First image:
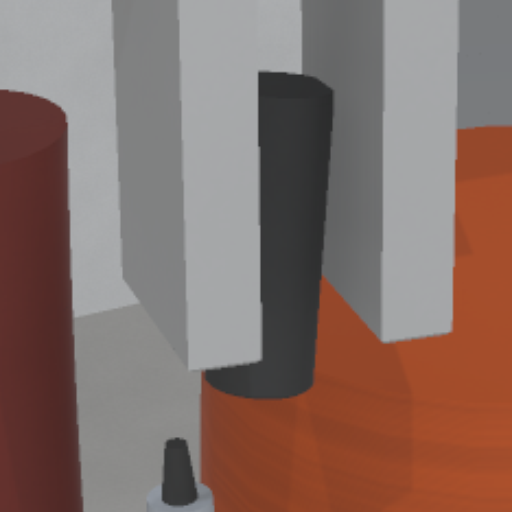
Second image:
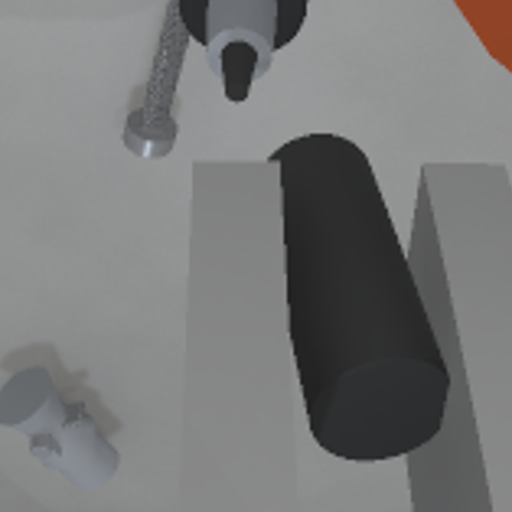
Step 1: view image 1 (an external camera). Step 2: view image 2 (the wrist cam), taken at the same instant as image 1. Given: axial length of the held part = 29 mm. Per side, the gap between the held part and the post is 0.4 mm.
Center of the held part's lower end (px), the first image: (258, 381)
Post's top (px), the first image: (176, 443)
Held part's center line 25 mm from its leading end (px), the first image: (275, 123)
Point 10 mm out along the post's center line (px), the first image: (169, 351)
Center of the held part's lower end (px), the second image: (314, 181)
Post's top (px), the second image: (236, 92)
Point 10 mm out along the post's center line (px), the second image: (231, 162)
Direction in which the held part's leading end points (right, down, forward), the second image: [-0.10, -0.53, 0.84]
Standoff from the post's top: 7.2 mm
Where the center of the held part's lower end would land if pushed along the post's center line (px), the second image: (313, 131)
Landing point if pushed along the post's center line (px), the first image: (262, 448)
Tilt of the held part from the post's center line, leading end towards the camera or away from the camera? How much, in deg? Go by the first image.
Towards, 8.7 deg
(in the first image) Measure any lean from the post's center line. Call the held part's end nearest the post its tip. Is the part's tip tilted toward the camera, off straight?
Yes.
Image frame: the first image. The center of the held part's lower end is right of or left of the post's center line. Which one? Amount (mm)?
Right, 8.2 mm
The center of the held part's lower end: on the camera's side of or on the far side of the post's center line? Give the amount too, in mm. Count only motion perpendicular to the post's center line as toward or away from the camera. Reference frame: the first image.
Camera's side, 2.0 mm
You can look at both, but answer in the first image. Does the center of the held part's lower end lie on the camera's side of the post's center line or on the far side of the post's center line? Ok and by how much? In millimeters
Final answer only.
Camera's side, 2.0 mm
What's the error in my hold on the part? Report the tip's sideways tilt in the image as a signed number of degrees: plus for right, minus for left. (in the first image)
-6.5°
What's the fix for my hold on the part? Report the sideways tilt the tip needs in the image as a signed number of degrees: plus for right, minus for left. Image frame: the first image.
6.5°
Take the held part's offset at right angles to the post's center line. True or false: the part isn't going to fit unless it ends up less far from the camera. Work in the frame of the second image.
True
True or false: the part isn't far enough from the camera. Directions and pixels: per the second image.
False
